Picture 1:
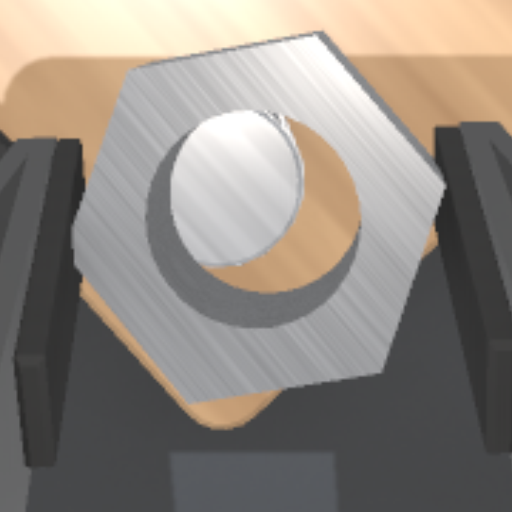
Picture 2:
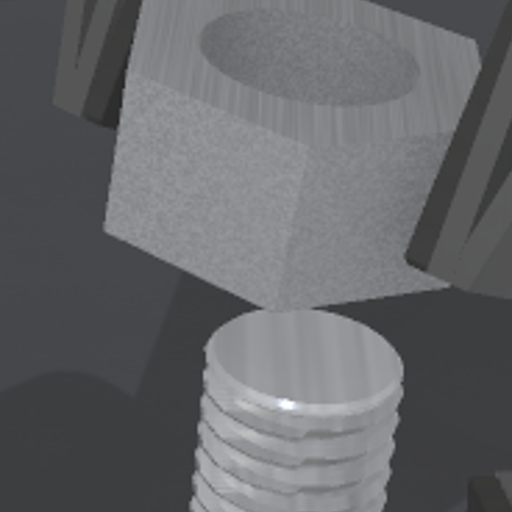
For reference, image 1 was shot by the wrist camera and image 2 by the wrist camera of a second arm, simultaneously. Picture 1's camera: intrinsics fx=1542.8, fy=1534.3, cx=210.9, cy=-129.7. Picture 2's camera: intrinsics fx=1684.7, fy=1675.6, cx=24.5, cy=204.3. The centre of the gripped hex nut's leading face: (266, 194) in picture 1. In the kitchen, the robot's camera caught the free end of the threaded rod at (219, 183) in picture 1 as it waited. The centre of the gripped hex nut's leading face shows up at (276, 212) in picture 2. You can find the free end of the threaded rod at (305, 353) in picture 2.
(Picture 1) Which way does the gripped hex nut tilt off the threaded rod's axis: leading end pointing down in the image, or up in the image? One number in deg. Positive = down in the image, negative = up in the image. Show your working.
Leading end at (266, 194)
10 mm back along its center line: (256, 212)
If it were straight, that would be at (268, 210)
The difference has a component of 1.3 px down in the image
At about 12.91 px/mm, that's 1.3 / 12.91 = 0.1 mm
Its tail end leans asin(0.1 / 10) = 1° that way, so its leading end points up in the image
=> -1
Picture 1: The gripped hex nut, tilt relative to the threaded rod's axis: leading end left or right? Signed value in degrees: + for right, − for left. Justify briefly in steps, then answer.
Leading end at (266, 194)
10 mm back along its center line: (256, 212)
If it were straight, that would be at (268, 210)
The difference has a component of 12.1 px left
At about 12.8 px/mm, that's 12.1 / 12.8 = 0.9 mm
Its tail end leans asin(0.9 / 10) = 5° that way, so its leading end points right
=> 5
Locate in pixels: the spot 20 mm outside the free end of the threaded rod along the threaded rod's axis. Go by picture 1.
(215, 213)
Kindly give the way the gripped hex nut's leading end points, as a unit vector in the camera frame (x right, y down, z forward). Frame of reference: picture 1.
[0.11, 0.07, 0.99]
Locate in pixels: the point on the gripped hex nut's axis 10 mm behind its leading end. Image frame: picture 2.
(300, 98)
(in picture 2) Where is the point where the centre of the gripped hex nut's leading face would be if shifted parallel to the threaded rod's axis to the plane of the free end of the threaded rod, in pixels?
(263, 333)
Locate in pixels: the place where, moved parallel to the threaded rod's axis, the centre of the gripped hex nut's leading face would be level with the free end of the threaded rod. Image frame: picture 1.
(264, 179)
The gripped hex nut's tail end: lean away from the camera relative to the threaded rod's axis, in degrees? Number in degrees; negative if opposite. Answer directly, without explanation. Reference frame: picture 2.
-3
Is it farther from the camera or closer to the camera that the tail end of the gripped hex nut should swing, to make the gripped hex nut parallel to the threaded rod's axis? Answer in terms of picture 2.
farther
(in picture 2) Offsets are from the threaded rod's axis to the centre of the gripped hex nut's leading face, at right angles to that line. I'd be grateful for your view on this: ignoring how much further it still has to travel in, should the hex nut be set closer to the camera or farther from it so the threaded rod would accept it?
closer
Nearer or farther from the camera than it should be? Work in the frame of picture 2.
farther
